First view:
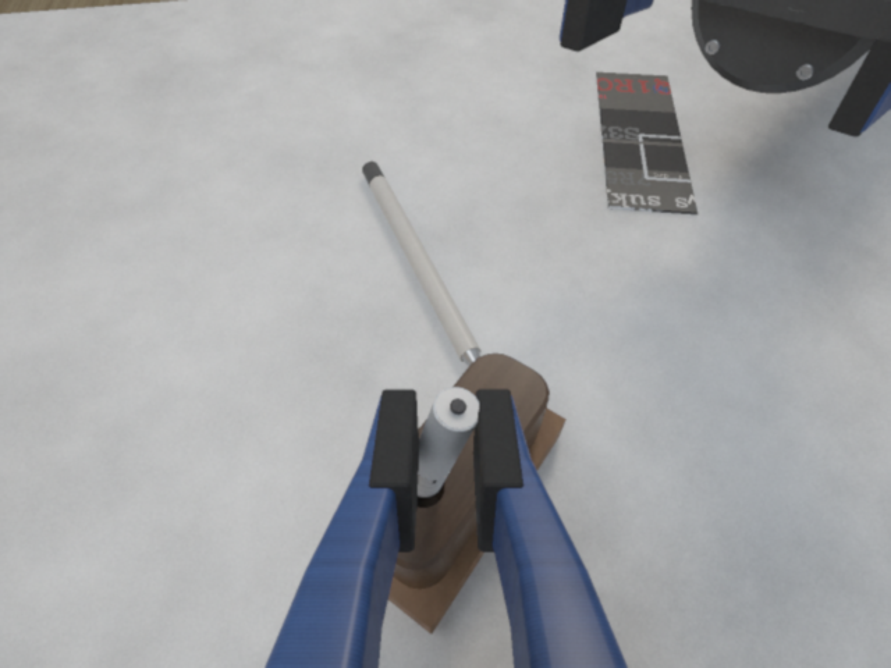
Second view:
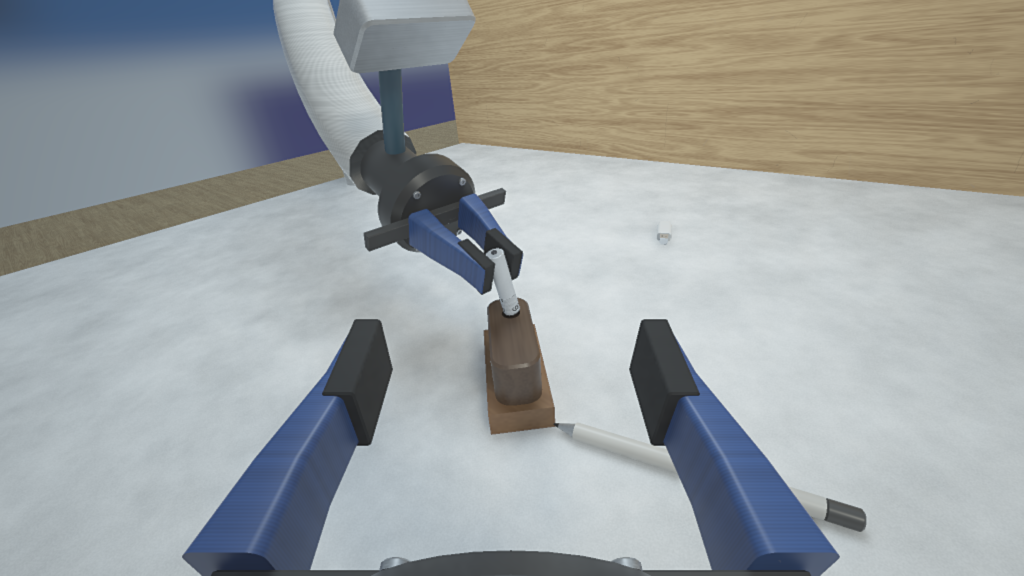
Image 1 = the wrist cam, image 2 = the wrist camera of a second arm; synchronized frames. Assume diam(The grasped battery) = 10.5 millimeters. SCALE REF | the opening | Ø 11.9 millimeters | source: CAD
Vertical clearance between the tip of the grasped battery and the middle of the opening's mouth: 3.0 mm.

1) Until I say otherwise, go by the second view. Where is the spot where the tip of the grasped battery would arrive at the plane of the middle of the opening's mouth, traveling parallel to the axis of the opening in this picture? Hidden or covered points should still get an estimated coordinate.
(512, 314)

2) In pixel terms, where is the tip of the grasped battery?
(511, 310)

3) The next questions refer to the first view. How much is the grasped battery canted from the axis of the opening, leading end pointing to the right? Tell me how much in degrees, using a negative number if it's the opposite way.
-11

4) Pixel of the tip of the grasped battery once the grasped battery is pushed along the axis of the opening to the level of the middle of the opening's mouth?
(424, 482)

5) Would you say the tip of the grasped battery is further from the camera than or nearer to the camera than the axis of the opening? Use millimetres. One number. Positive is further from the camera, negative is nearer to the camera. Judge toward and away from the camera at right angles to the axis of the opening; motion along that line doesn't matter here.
1

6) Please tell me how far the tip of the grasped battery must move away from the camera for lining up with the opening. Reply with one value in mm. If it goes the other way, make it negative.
-1

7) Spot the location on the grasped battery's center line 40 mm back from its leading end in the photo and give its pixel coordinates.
(453, 416)

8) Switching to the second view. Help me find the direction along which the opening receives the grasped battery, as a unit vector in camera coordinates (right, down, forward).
[0.08, 0.87, 0.49]

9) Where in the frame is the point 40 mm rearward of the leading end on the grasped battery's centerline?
(496, 258)

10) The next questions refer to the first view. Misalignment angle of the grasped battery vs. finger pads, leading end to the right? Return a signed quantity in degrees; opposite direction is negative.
-11

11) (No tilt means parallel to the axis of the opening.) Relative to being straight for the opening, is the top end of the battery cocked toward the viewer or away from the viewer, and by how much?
Toward the viewer, 2°

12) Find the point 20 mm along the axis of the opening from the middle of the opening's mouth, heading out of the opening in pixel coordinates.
(421, 459)

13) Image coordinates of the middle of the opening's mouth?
(424, 487)

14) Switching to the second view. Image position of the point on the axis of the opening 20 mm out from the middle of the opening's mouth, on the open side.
(508, 286)

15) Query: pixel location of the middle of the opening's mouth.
(510, 313)

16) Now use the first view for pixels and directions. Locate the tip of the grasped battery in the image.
(423, 478)
